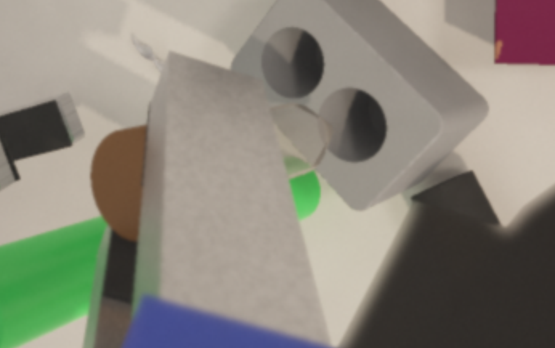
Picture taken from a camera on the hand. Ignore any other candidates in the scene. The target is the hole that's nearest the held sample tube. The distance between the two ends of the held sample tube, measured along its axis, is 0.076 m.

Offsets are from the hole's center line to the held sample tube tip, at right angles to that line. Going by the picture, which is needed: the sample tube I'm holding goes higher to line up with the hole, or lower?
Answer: lower
